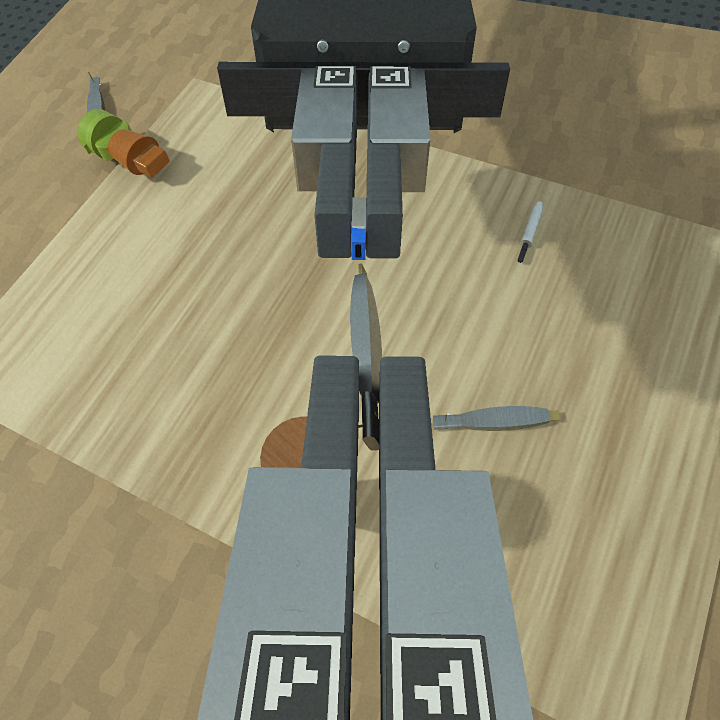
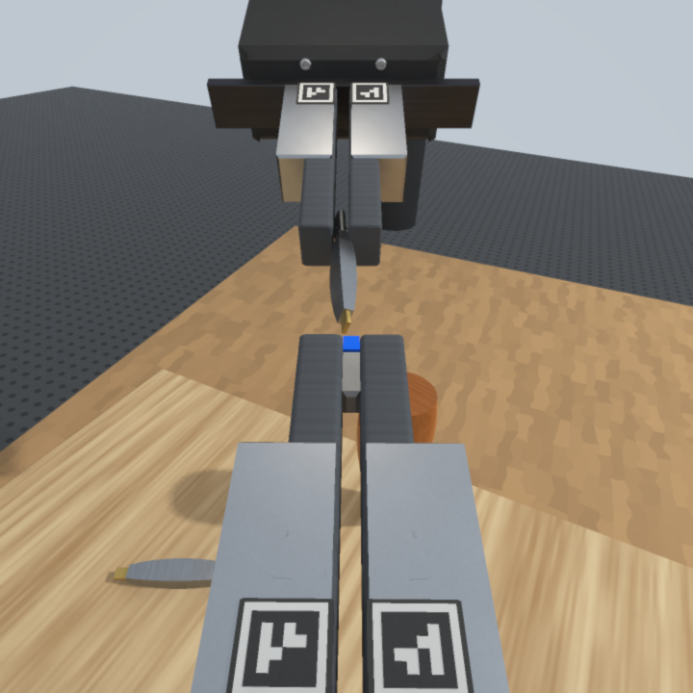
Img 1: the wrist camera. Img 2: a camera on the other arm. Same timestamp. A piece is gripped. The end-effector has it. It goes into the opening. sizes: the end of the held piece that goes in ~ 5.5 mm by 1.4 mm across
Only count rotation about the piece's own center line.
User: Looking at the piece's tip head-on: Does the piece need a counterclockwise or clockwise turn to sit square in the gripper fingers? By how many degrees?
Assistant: counterclockwise, 19.9°
